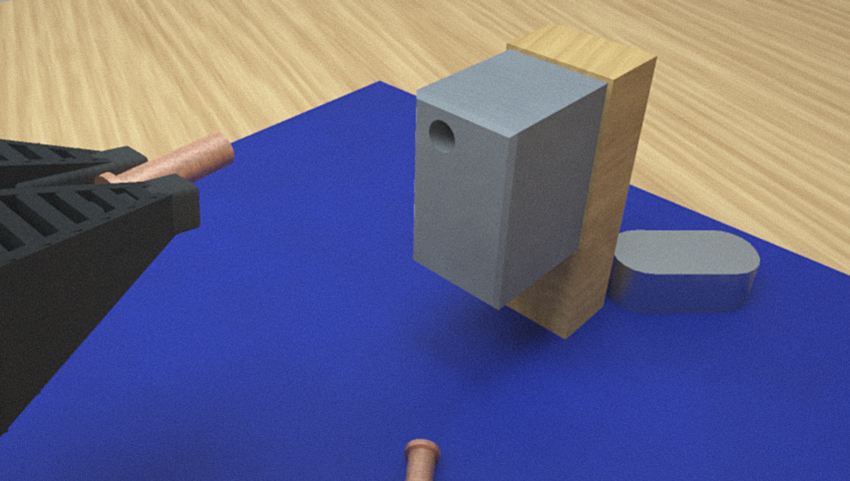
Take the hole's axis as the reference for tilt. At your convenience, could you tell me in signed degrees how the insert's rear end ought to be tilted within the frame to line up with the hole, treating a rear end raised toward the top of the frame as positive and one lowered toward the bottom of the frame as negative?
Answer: +2°
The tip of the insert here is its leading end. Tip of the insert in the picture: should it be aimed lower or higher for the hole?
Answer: lower
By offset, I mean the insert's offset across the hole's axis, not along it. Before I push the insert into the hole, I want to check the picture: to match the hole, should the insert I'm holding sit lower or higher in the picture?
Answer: lower
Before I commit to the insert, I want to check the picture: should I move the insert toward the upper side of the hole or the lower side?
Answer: Move it toward the lower side in the picture.
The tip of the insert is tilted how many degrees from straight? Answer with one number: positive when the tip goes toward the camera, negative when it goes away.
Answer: -3°
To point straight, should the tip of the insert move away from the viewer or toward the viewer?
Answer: toward
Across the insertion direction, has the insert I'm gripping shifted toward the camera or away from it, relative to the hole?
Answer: It has shifted away from the camera.
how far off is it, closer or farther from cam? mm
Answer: farther, 1.5 mm
